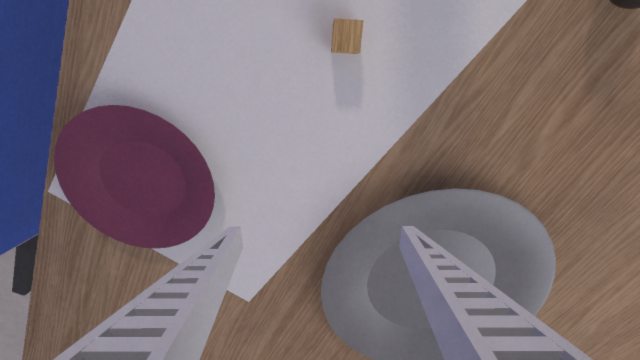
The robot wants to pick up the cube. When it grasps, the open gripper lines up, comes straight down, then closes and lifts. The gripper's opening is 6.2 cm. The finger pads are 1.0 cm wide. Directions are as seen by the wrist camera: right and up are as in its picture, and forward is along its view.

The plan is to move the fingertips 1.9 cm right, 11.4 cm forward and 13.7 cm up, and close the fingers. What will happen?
It's held firmly, and lifts cleanly.

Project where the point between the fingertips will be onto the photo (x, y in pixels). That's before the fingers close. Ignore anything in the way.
[343, 39]

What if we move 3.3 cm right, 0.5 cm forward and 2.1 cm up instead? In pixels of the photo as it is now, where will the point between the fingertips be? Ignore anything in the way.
[401, 182]

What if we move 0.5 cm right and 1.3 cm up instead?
[333, 204]

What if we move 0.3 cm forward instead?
[321, 234]

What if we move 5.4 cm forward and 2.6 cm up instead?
[320, 173]

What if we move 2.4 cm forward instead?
[320, 225]

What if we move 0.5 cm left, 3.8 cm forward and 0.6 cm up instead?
[312, 210]

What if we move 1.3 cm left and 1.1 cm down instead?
[287, 265]

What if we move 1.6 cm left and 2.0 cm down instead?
[280, 288]
